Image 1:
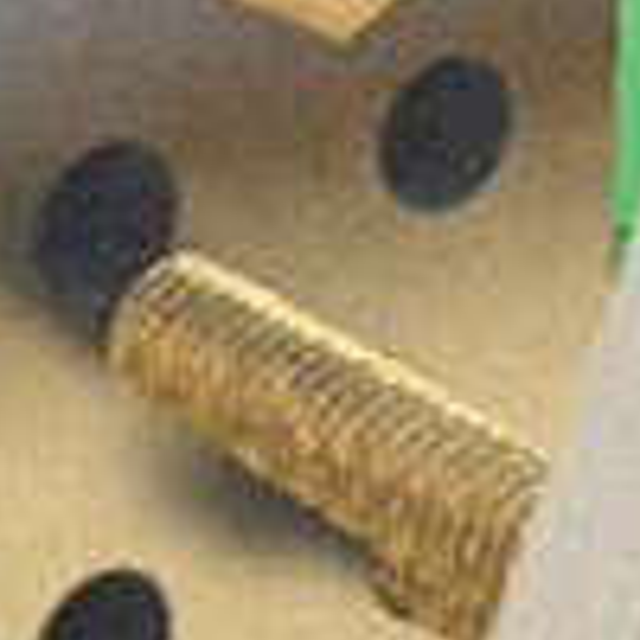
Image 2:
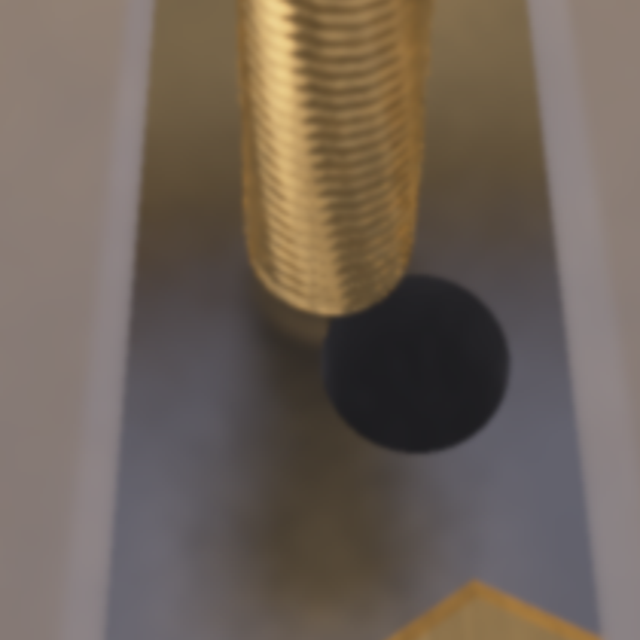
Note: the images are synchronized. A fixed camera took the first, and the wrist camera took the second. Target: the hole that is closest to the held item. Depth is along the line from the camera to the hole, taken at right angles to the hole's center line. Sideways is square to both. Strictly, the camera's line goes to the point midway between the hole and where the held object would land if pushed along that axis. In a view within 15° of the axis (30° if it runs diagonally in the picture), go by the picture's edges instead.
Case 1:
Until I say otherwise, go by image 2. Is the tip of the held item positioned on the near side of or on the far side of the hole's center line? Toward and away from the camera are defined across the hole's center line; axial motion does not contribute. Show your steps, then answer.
Image 2: tip at [330, 238], hole at [415, 362]
Image 1: tip at [172, 327], hole at [106, 223]
Let g be the gap along the axis, d the offset away from image 2's camera, and s the offset to the right in image 2
s ≈ -6.3 mm
In image 2 it looks 7.9 mm out along the axis: 0.36 g + 0.93 d + 0.04 s = 7.9
In image 1 it looks 8.0 mm out along the axis: 0.66 g + 0.36 d - 0.65 s = 8.0
Solving: g = 1.4 mm, d = 8.2 mm
Answer: far side
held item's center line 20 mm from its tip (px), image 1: [335, 426]
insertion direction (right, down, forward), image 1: [-0.51, -0.21, 0.83]
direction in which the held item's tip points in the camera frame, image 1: [-0.51, -0.21, 0.83]
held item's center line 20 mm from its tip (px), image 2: [332, 113]
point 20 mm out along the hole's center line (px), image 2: [425, 245]
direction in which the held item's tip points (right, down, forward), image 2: [0.00, 0.54, 0.84]
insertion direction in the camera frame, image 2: [0.00, 0.54, 0.84]
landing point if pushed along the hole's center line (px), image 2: [330, 246]
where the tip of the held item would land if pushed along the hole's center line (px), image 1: [161, 320]
